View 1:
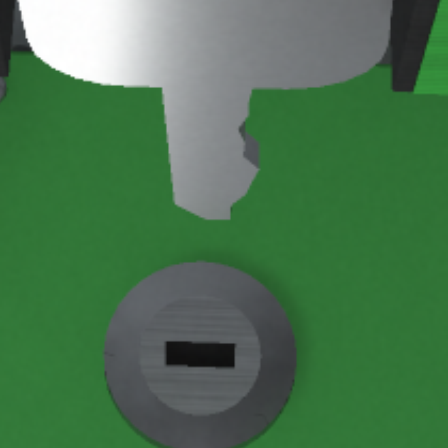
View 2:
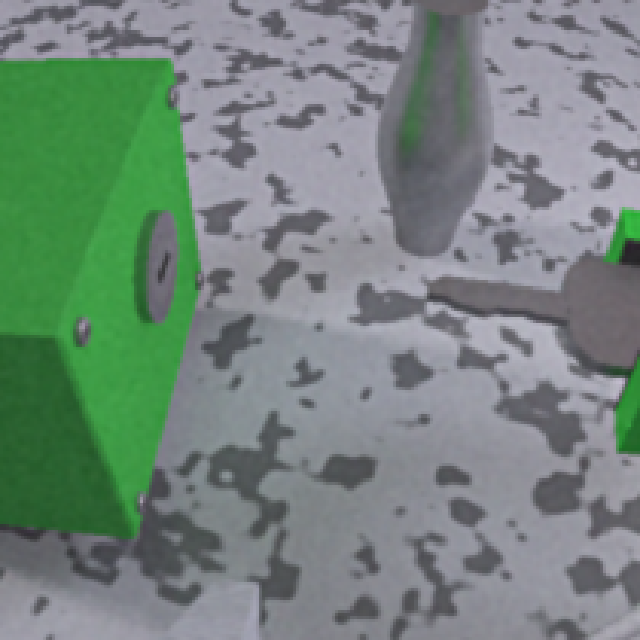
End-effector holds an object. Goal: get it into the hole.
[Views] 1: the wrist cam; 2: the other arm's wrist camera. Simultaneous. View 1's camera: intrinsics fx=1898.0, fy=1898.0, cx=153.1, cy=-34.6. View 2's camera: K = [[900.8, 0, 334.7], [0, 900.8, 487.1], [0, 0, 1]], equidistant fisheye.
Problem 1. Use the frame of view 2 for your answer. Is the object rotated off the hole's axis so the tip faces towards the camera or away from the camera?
Towards
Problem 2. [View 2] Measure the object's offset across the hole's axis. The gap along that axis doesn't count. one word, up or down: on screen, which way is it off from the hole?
down
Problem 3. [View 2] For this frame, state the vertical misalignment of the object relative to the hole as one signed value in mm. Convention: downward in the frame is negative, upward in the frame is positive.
-1 mm
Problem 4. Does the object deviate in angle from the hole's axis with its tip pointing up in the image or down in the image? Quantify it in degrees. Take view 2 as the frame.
1 degree up
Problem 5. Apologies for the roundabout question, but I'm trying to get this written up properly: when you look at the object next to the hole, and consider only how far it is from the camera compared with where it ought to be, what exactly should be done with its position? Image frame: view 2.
Move it farther from the camera
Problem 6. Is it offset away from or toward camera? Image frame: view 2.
Toward
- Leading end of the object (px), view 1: [218, 206]
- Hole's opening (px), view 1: [200, 354]
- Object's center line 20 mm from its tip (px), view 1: [212, 101]
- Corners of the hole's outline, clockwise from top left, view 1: [165, 340], [235, 343], [234, 368], [164, 365]
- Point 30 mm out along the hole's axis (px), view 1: [204, 270]
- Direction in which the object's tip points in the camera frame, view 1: [0.05, 0.51, 0.86]
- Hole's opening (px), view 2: [163, 267]
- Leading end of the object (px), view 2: [426, 292]
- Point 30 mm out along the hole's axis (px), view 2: [326, 279]
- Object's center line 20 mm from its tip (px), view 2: [535, 306]
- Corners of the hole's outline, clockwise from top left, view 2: [167, 247], [168, 258], [159, 287], [157, 277]
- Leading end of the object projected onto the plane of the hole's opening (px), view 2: [162, 270]
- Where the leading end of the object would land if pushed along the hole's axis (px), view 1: [208, 355]
